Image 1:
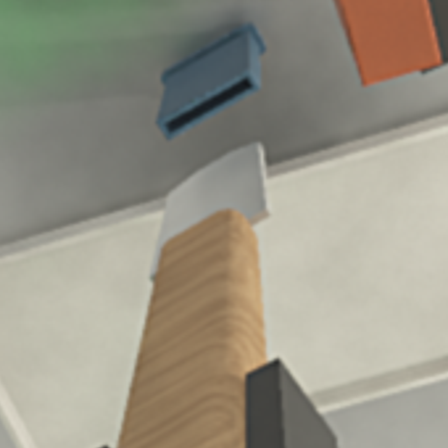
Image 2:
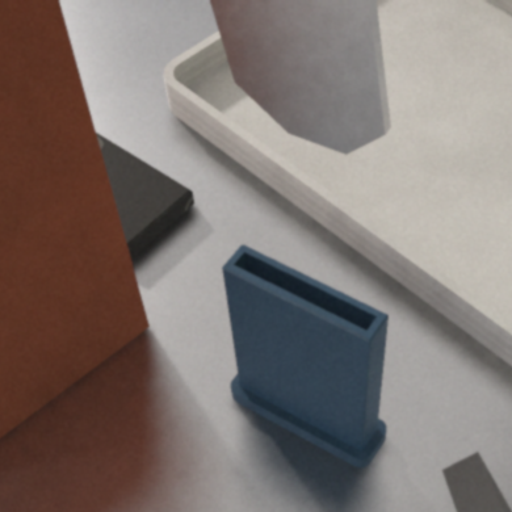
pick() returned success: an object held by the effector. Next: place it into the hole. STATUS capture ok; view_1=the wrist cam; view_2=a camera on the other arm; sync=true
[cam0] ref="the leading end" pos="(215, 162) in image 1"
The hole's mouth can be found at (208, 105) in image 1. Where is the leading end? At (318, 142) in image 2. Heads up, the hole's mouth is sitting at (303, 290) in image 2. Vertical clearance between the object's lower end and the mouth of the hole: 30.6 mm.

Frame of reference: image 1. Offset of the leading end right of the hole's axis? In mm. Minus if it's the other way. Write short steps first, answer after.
Leading end at (215, 162), hole at (208, 105)
Gap along the axis ≈ 30.6 mm
Pushed straight in, it lands at (219, 121)
Its miss has a component of 12.7 px right
Scale that way ≈ 3.52 px/mm
Offset = 12.7 / 3.52 = 3.6 mm
Final answer: 3.6
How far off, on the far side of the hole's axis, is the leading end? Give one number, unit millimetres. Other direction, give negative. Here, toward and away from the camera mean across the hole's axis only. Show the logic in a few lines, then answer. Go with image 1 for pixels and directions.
Image 1: leading end at (215, 162), hole at (208, 105)
Image 2: leading end at (318, 142), hole at (303, 290)
Let g be the gap along the axis, d the offset away from image 1's camera, and s the offset to the right in image 1
s ≈ 3.6 mm
In image 1 it looks 14.2 mm out along the axis: 0.33 g + 0.94 d - 0.02 s = 14.2
In image 2 it looks 22.5 mm out along the axis: 0.61 g + 0.26 d + 0.75 s = 22.5
Solving: g = 30.6 mm, d = 4.5 mm
Final answer: 4.5
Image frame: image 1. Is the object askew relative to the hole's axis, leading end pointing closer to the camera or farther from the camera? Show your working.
Leading end at (215, 162)
50 mm back along its center line: (211, 220)
If it were straight, that would be at (208, 254)
The difference has a component of 33.2 px closer to the camera
At about 4.27 px/mm, that's 33.2 / 4.27 = 7.8 mm
Its tail end leans asin(7.8 / 50) = 9° that way, so its leading end points farther from the camera
Final answer: farther
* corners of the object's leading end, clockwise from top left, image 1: (197, 171), (232, 151), (234, 153), (199, 174)
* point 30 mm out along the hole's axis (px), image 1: (203, 144)
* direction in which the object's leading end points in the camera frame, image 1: [-0.08, -0.28, 0.96]
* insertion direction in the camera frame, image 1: [-0.06, -0.43, 0.90]
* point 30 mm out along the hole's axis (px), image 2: (300, 168)
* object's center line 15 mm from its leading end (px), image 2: (302, 66)
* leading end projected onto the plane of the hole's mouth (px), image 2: (319, 268)
